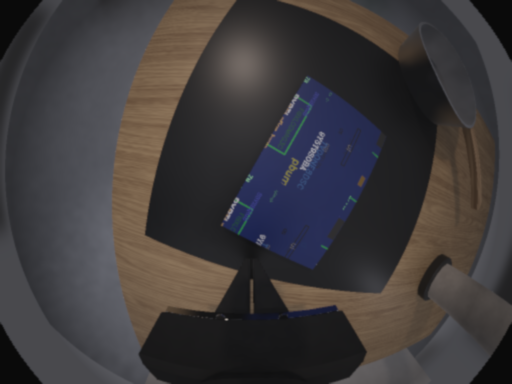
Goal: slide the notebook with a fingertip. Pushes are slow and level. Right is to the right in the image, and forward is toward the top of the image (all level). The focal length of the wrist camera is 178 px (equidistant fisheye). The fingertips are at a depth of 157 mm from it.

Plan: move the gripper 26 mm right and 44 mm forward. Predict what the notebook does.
It slides along with almost no turn.
